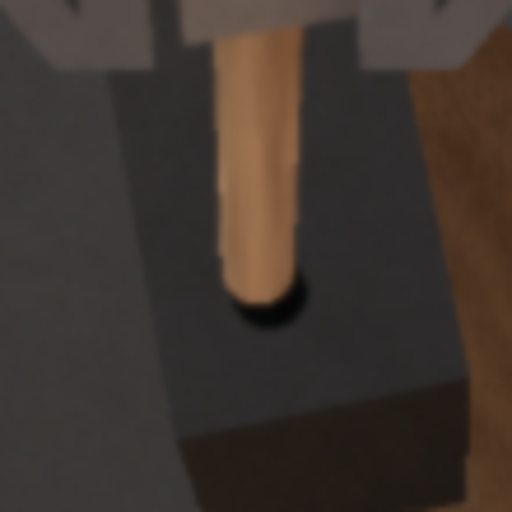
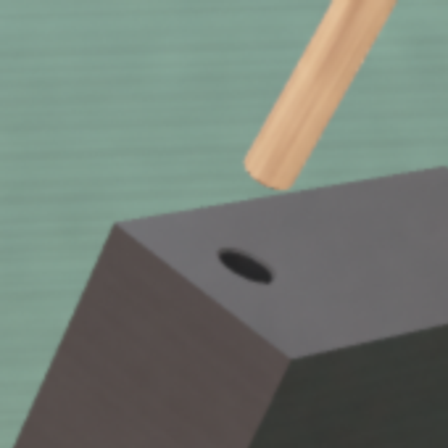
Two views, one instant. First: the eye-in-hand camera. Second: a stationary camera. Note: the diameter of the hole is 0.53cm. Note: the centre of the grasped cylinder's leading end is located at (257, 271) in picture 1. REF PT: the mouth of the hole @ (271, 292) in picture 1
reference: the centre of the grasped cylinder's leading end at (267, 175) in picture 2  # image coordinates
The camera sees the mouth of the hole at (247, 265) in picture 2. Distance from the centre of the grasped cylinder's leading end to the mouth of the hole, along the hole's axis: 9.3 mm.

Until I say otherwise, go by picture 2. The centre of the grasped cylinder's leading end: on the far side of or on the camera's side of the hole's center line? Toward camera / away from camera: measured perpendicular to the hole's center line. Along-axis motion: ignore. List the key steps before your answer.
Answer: Picture 2: tip at (267, 175), hole at (247, 265)
Picture 1: tip at (257, 271), hole at (271, 292)
Let g be the gap along the axis, d the offset away from picture 2's camera, and s the offset to the right in picture 2
s ≈ -1.8 mm
In picture 2 it looks 7.8 mm out along the axis: 0.92 g + 0.39 d = 7.8
In picture 1 it looks 1.5 mm out along the axis: 0.42 g + 0.8 d + 0.42 s = 1.5
Solving: g = 9.4 mm, d = -2.1 mm
So: camera's side
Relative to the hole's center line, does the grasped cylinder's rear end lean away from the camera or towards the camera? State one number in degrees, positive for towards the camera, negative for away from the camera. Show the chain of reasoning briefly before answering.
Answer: If it were straight, the grasped cylinder would be seen about 69° from end-on
It's seen about 65° from end-on
Its rear end leans 69 - 65 = 4° towards the camera, so its tip points away from the camera
So: +4
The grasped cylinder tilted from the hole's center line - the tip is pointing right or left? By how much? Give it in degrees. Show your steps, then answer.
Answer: Tip at (267, 175)
10 mm back along its center line: (319, 81)
If it were straight, that would be at (313, 75)
The difference has a component of 7.9 px right
At about 11.62 px/mm, that's 7.9 / 11.62 = 0.7 mm
Its rear end leans asin(0.7 / 10) = 4° that way, so its tip points left
So: left, 4°
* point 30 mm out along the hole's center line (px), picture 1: (226, 68)
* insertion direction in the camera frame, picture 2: [-0.38, 0.76, 0.53]
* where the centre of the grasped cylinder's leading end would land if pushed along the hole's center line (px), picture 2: (224, 265)
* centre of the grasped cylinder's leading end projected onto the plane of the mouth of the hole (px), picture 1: (269, 328)
